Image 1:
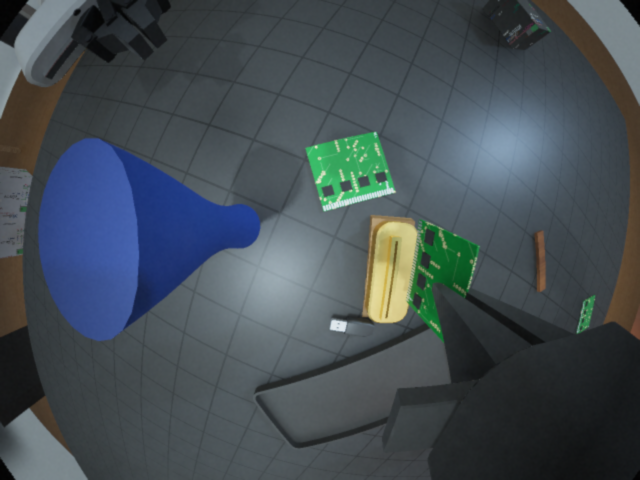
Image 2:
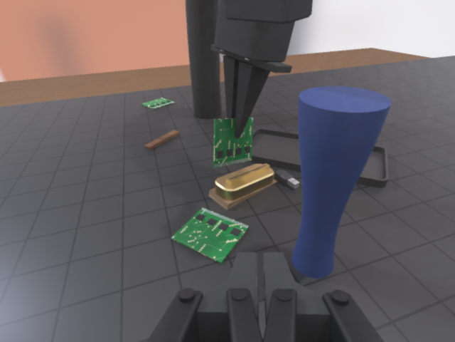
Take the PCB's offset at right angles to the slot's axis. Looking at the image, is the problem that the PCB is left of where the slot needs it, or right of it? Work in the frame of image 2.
It's left of it.
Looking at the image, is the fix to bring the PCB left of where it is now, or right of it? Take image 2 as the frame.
The fix is to bring it right.
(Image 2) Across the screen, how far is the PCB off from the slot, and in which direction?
19 mm to the left
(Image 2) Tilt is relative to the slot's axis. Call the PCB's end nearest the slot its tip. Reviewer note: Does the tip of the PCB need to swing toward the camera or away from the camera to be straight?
The tip needs to swing 13° away from the camera.
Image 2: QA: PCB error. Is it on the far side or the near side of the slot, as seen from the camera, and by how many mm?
Near side, 5 mm
